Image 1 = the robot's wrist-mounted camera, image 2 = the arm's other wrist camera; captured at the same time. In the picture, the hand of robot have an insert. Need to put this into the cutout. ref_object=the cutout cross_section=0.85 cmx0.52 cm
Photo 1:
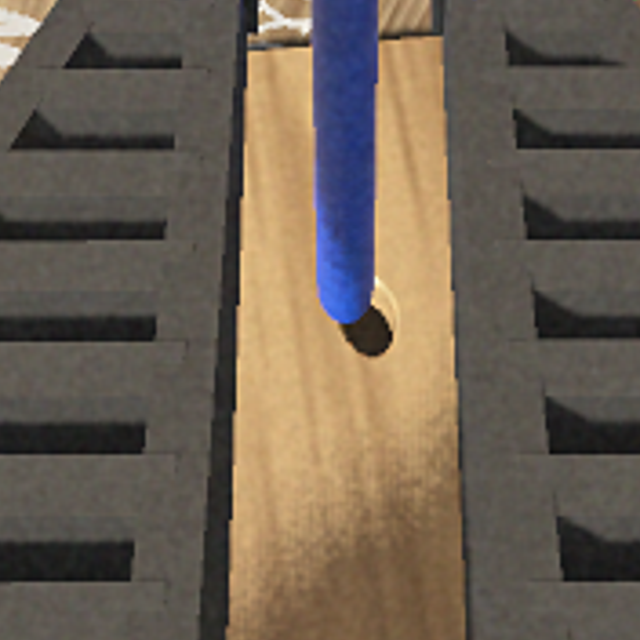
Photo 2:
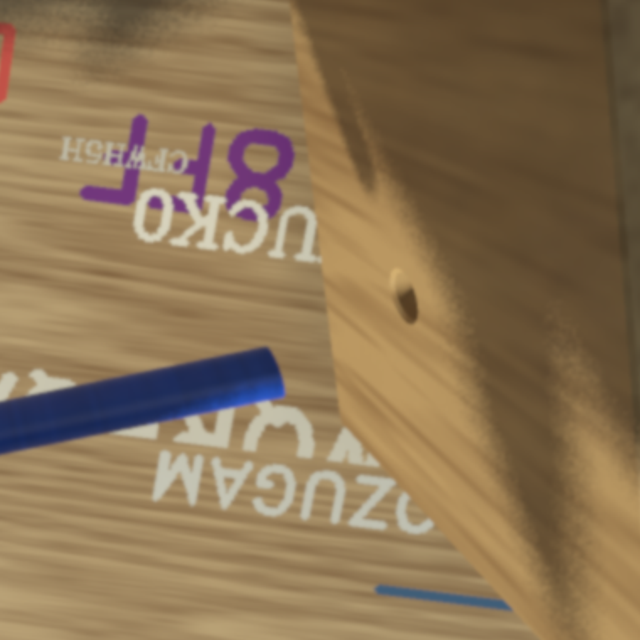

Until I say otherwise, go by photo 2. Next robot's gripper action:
Swing the insert's rear end 2° toward the top of the picture, pivoting on its leading end. Roll it 8° anticlockwise, as seen from its rear end. Shift the insert 6 mm toward the top of the picture and 5 mm further from the camera. Then guide it straight in.
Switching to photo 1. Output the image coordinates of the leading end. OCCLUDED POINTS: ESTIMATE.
(345, 282)
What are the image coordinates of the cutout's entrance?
(368, 316)
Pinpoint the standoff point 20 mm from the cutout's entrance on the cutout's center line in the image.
(379, 190)
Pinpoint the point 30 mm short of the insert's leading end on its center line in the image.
(344, 59)
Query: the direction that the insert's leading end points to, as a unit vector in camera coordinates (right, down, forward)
[0.01, 0.71, 0.71]
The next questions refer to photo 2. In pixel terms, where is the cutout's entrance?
(403, 296)
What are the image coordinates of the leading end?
(274, 371)
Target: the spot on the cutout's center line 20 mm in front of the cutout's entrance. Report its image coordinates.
(222, 326)
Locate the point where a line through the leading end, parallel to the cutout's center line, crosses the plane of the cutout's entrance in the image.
(428, 345)
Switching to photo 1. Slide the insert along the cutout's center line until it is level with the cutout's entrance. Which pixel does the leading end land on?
(339, 382)
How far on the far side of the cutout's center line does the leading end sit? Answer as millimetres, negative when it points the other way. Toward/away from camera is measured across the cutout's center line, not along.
-8
